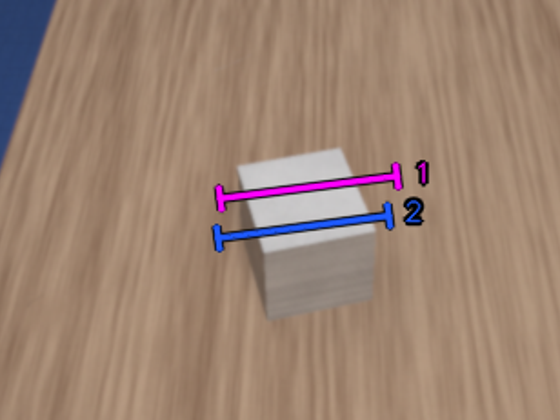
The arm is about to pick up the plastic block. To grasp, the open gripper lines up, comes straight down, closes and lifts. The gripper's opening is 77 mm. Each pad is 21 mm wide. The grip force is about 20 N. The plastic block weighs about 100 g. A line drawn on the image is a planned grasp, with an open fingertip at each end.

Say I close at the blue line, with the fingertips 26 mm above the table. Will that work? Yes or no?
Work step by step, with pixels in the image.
Open fingertips: (218, 238) and (388, 215)
Way in: clear.
The fingers overlap it by 18 mm from their tips.
Width at the pads: 49 mm
Once gripped, the pads press on it about 5° from head-on.
Weight: about 100 g
Center of mass: (304, 232), 1 mm horizontally from the middle of where it's gripped
The pads can hold that.
Answer: Yes
